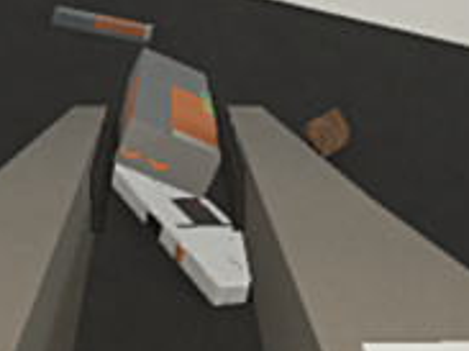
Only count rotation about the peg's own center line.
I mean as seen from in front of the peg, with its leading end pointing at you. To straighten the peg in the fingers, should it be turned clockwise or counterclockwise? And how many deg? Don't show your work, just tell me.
clockwise, 25°
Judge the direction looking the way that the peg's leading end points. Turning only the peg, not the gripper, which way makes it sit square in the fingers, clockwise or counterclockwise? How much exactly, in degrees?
counterclockwise, 25°
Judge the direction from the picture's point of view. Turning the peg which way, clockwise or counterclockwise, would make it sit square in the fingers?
counterclockwise
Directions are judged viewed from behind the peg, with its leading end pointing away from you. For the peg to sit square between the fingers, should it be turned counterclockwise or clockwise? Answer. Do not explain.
counterclockwise
